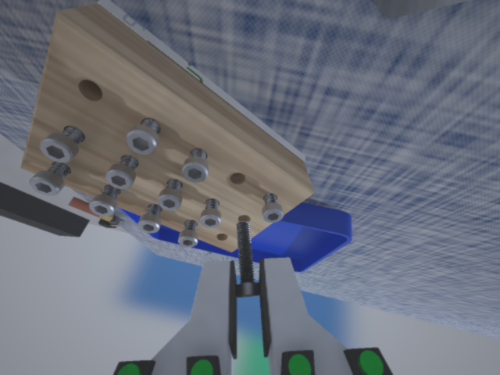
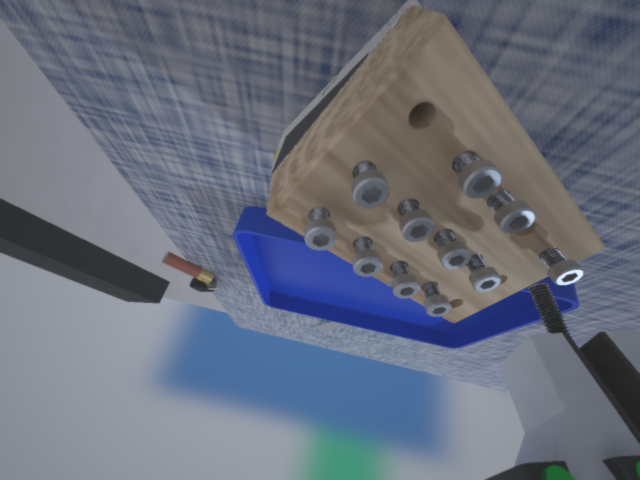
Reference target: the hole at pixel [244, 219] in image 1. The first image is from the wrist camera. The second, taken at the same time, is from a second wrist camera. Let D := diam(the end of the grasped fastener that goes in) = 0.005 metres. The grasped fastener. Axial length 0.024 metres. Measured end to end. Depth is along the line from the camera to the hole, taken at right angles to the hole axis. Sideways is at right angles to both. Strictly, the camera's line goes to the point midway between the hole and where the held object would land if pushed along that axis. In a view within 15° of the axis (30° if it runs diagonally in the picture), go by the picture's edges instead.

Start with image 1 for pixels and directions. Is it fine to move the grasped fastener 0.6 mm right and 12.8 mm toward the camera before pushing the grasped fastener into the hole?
Not yet. That move goes the wrong way. Swing the grasped fastener's rear end 3° left and 20° toward the camera, pivoting on its leading end. Shift the grasped fastener 0.6 mm right and 12.8 mm away from the camera. Then push it straight in.
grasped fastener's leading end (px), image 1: [242, 223]
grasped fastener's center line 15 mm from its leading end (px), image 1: [246, 267]
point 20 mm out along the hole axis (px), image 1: [245, 261]
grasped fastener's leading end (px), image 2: [537, 285]
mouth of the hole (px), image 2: [498, 280]
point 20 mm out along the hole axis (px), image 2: [532, 334]
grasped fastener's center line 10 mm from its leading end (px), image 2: [553, 322]
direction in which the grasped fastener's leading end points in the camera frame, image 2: [-0.09, -0.89, 0.46]
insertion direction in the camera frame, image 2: [-0.04, -0.68, 0.73]
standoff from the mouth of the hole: 12.2 mm
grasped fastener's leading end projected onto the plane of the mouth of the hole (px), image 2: [513, 254]
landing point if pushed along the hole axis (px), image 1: [242, 198]
